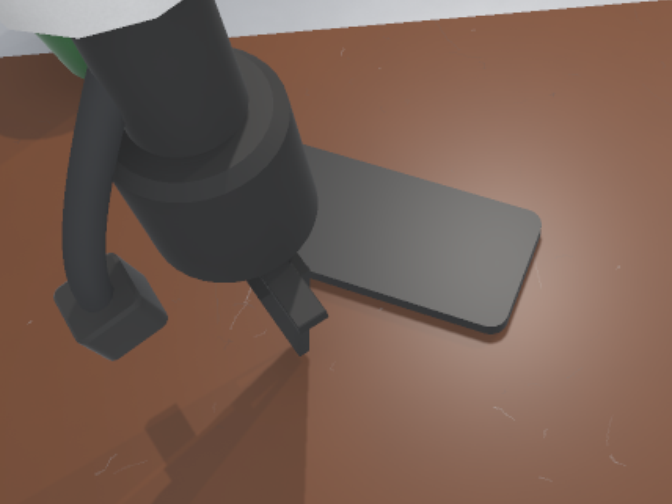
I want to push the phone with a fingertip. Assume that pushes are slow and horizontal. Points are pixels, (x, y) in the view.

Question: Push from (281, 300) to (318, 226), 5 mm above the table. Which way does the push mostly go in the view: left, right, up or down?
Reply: up

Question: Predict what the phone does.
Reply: It slides, and turns clockwise by about 20° (seen from above).
